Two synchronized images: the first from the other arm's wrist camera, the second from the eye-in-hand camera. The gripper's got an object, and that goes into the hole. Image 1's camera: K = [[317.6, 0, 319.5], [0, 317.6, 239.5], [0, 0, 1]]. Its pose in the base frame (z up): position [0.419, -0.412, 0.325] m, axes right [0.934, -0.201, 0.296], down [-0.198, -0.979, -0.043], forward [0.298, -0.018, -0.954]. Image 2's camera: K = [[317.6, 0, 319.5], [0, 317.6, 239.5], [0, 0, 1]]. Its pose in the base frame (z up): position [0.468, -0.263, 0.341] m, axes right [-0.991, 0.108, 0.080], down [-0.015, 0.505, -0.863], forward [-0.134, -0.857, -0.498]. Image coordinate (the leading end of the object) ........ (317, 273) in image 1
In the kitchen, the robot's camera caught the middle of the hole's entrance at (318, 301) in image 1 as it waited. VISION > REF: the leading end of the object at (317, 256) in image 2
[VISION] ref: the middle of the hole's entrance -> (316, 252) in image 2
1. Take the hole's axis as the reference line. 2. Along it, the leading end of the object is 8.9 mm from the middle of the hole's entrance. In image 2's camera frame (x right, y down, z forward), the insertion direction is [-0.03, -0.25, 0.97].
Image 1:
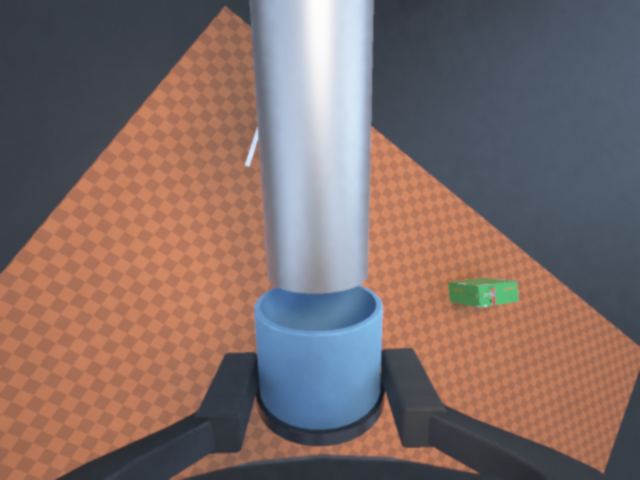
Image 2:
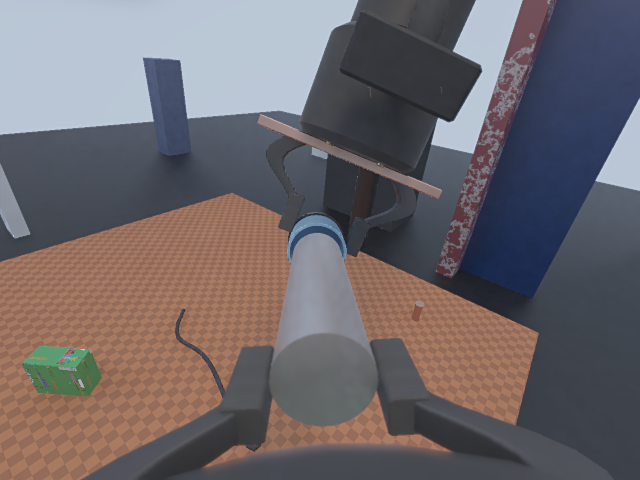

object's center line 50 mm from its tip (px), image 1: (313, 87)
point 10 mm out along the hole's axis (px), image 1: (317, 269)
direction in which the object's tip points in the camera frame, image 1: [0.02, 0.97, 0.24]
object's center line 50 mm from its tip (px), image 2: (318, 289)
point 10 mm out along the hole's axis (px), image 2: (317, 256)
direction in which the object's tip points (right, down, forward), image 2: [-0.03, -0.25, 0.97]
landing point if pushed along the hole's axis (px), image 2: (316, 252)
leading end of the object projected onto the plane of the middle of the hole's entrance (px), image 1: (318, 301)
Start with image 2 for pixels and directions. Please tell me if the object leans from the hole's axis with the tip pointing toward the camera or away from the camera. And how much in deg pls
0°
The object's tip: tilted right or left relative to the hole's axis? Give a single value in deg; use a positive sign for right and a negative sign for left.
0
